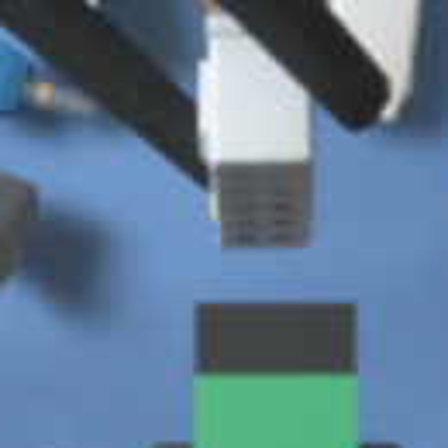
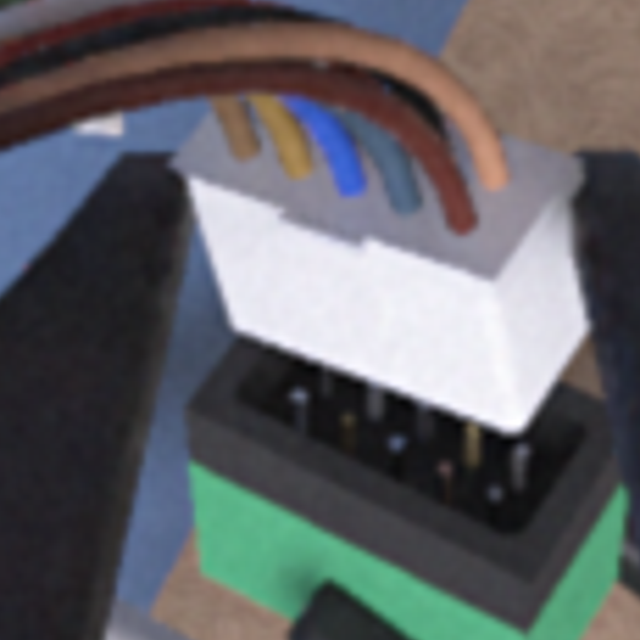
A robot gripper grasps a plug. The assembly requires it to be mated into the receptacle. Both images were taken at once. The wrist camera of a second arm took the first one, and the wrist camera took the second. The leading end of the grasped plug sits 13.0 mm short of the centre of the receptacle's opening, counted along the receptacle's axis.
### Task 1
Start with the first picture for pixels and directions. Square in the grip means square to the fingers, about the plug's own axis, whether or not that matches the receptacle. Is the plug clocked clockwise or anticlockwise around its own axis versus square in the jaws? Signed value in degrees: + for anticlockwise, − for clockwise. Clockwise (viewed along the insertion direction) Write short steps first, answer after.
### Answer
Across its leading end, its midline runs from (214, 209) to (313, 207)
Square in the fingers, that would run from (220, 198) to (305, 218)
So it's rolled about 31° clockwise
Answer: -31
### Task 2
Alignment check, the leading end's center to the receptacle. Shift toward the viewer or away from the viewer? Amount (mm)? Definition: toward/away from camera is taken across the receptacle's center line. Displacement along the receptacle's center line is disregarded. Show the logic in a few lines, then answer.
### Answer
The first picture: leading end at (263, 208), receptacle at (275, 325)
The second picture: leading end at (408, 323), receptacle at (410, 411)
Let g be the gap along the axis, d the offset away from the first picture's camera, and s the offset to the right in the first picture
s ≈ -1.3 mm
In the first picture it looks 12.9 mm out along the axis: 0.99 g - 0.16 d = 12.9
In the second picture it looks -0.2 mm across the axis (right is positive): -0.87 d + 0.49 s = -0.2
Solving: g = 12.9 mm, d = -0.5 mm
Answer: 0.5 mm away
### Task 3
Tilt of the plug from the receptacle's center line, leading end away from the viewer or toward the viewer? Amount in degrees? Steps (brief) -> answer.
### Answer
Leading end at (263, 208)
10 mm back along its center line: (262, 125)
If it were straight, that would be at (264, 119)
The difference has a component of 4.7 px away from the viewer
At about 2.59 px/mm, that's 4.7 / 2.59 = 1.8 mm
Its rear end leans asin(1.8 / 10) = 10° that way, so its leading end points toward the viewer
Answer: 10° toward
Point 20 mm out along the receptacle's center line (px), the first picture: (275, 147)
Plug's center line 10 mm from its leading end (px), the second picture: (384, 228)
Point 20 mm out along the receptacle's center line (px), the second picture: (412, 247)
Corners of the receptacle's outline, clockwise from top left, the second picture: (310, 288), (593, 426), (518, 543), (228, 397)
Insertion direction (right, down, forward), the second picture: [-0.01, 0.62, 0.78]
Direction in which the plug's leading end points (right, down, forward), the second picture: [0.15, 0.68, 0.72]
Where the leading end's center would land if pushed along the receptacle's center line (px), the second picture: (407, 427)
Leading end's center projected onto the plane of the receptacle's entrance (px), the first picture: (263, 325)
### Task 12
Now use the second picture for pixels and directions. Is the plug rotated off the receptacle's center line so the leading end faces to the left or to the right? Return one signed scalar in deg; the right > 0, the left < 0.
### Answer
10
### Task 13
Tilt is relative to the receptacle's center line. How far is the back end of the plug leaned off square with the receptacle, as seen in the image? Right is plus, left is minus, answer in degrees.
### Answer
-10°
